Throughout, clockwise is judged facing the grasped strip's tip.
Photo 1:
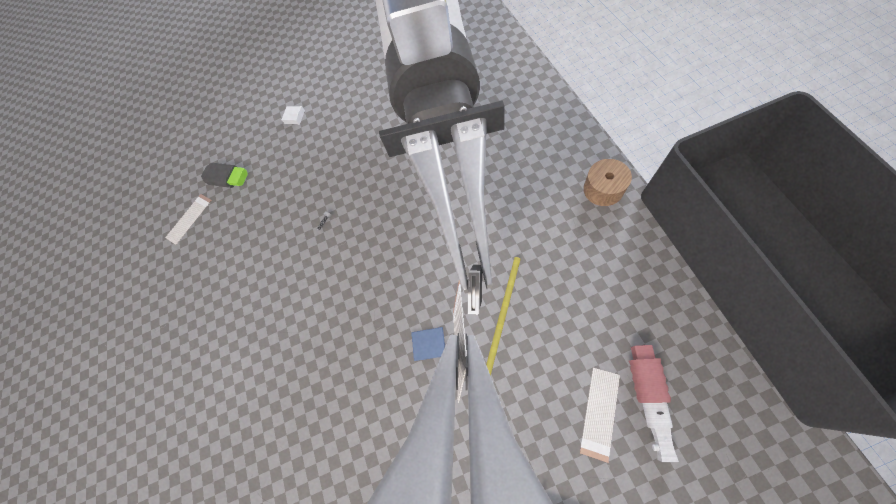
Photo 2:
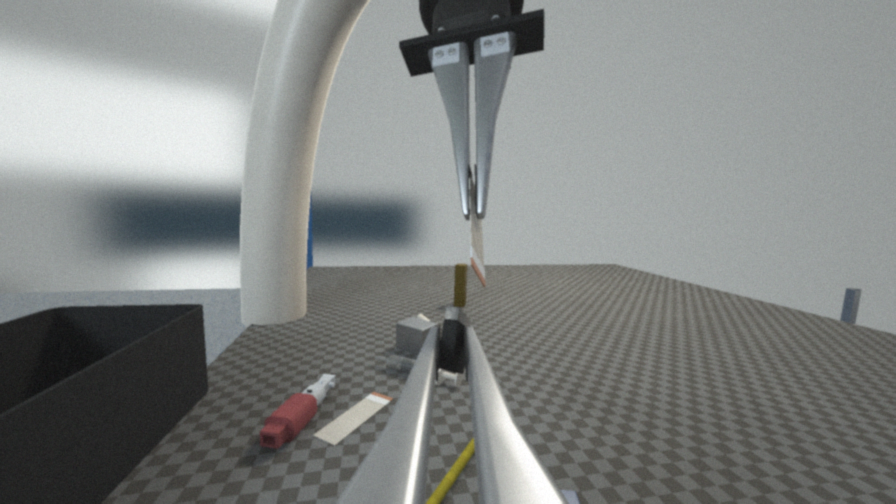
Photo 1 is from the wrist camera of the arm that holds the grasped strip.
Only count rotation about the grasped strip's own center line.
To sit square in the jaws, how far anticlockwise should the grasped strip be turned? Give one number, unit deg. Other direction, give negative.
-9

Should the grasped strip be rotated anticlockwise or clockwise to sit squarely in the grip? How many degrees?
9° clockwise
